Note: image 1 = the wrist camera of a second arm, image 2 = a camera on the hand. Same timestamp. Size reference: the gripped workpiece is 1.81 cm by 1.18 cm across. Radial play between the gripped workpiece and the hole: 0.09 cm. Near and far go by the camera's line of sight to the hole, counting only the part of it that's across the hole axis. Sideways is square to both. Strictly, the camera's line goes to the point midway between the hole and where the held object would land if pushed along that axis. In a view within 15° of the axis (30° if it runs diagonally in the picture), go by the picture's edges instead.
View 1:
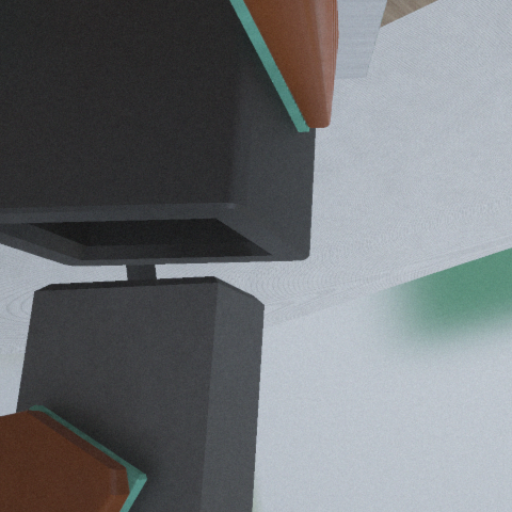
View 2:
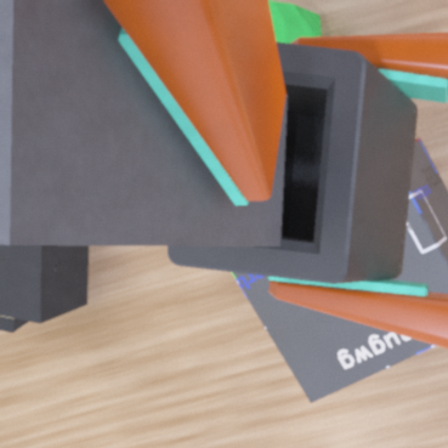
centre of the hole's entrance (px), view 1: [141, 241]
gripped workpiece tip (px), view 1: [158, 290]
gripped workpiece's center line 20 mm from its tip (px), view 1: [138, 492]
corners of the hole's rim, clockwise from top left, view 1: [1, 227], [207, 222], [257, 253], [85, 257]
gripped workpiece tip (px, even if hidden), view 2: [237, 167]
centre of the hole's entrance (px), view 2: [264, 159]
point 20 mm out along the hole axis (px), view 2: [185, 134]
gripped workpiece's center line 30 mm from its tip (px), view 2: [93, 132]
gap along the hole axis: 0.5 cm
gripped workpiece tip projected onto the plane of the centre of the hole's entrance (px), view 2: [254, 172]
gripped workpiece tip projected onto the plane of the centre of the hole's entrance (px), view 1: [163, 243]
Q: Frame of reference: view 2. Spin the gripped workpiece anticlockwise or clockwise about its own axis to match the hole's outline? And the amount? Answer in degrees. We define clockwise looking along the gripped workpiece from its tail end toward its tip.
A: clockwise, 2°
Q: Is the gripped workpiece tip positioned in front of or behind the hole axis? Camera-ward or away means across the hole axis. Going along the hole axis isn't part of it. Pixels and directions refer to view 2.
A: behind
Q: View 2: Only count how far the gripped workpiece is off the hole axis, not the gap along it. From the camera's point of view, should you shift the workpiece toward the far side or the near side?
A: The near side
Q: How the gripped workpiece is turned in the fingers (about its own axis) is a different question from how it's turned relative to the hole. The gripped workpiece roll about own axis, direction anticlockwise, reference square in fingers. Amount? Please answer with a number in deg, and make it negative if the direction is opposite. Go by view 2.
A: -6
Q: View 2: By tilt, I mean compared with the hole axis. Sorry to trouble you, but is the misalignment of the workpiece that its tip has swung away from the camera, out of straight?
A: Yes
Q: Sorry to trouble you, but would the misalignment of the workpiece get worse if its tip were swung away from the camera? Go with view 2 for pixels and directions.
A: Yes
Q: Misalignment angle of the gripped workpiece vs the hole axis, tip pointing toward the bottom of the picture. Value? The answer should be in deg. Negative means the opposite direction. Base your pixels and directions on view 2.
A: -1
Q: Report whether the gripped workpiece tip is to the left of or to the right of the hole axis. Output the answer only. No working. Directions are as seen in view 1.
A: right
